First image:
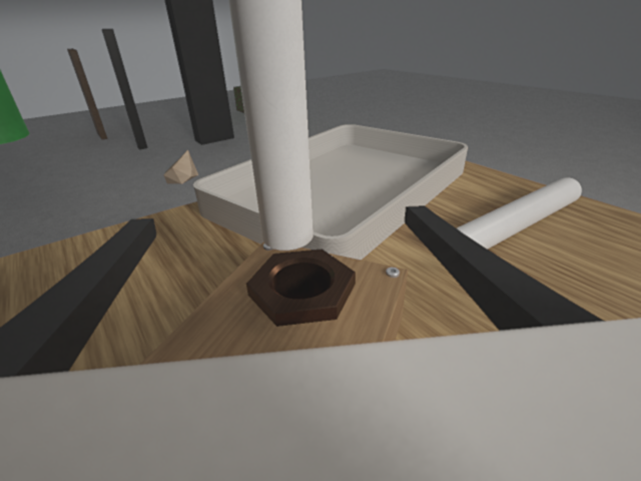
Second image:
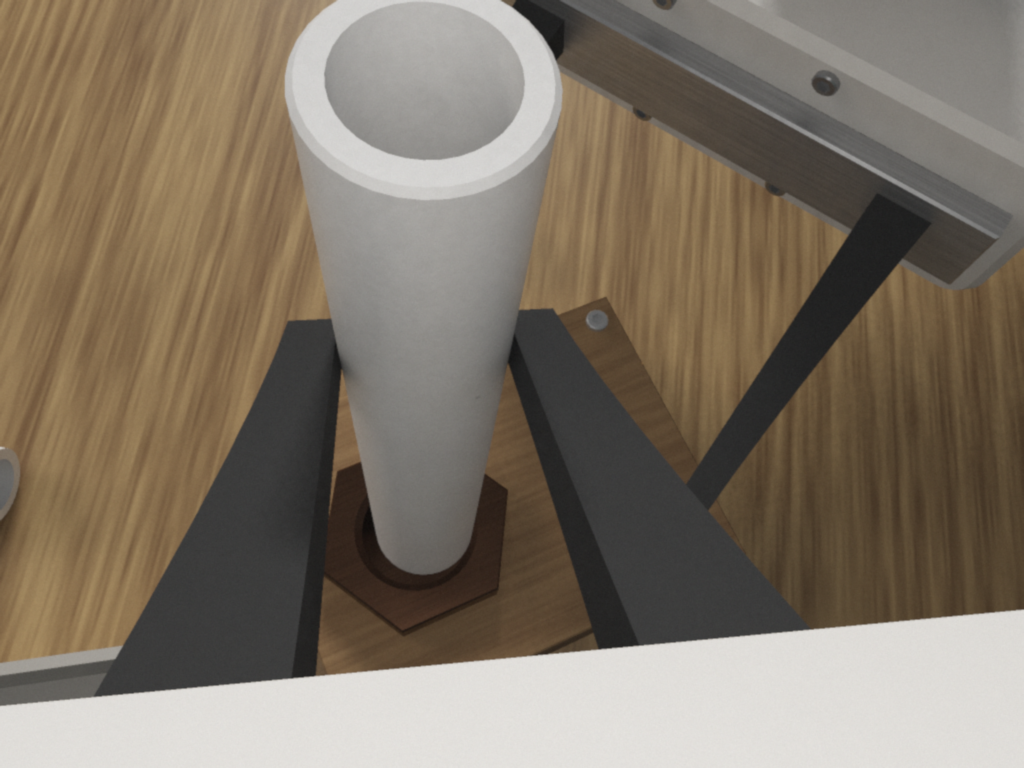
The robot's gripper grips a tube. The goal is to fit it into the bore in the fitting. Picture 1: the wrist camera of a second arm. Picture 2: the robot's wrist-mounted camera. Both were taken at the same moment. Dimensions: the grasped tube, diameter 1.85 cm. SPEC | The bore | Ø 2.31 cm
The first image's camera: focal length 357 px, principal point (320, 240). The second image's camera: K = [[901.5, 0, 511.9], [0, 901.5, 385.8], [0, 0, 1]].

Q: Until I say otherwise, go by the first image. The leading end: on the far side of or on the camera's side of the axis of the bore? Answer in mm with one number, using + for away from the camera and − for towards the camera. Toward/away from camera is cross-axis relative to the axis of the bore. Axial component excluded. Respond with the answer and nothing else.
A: 2
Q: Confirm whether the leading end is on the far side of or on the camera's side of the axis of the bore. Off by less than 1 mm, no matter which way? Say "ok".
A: far side
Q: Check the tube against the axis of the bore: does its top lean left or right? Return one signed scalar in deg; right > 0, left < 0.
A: -0.2
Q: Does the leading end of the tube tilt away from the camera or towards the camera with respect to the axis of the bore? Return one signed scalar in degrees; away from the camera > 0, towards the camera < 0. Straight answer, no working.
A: 1.0
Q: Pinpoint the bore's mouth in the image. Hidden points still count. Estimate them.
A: (301, 276)
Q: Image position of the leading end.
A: (287, 235)
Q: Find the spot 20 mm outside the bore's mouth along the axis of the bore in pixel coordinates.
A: (298, 232)
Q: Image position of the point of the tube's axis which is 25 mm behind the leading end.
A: (281, 171)
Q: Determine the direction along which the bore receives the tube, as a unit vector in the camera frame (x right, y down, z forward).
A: [0.03, 0.85, 0.53]
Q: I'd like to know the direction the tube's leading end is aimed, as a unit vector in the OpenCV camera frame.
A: [0.03, 0.84, 0.55]
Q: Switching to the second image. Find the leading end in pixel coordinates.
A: (424, 526)
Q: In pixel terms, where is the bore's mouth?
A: (416, 528)
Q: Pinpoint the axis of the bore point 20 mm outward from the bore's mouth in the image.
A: (414, 505)
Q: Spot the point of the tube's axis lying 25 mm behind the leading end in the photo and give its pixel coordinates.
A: (424, 490)
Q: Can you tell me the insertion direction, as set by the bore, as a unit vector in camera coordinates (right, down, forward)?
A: [-0.08, 0.37, 0.92]
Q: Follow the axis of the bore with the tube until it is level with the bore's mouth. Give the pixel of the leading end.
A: (425, 546)
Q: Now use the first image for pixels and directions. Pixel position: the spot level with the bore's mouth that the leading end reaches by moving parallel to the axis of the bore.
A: (291, 275)
